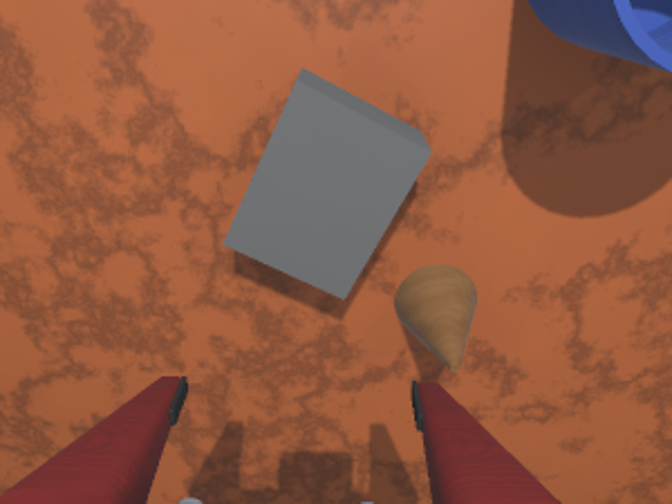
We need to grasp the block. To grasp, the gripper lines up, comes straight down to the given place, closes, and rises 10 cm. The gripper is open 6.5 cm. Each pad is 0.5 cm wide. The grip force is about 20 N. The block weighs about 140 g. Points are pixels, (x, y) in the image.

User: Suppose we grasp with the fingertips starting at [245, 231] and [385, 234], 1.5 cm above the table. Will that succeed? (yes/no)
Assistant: no
